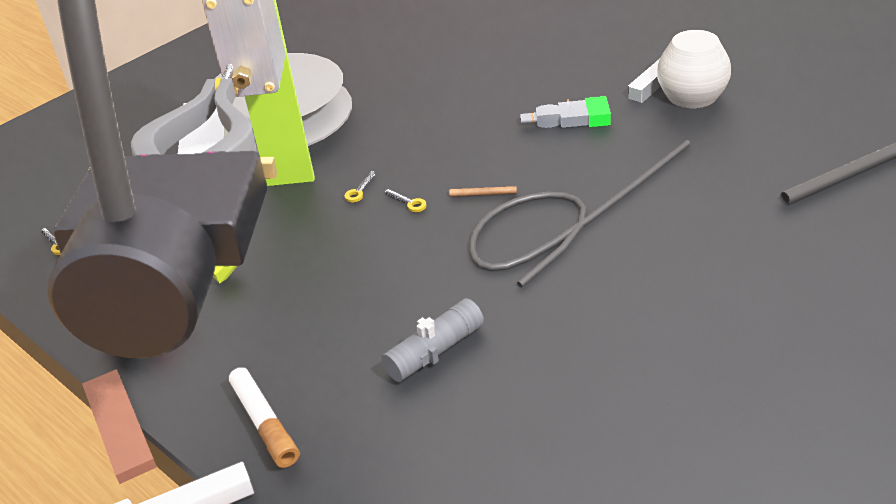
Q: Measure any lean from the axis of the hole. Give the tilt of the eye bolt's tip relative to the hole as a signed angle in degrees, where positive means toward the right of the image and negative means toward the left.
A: +3.7°

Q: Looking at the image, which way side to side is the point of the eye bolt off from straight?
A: Right

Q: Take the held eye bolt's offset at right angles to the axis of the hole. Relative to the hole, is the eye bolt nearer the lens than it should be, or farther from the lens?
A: Nearer

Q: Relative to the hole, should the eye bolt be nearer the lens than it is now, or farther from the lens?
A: Farther

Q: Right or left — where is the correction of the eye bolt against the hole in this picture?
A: Right
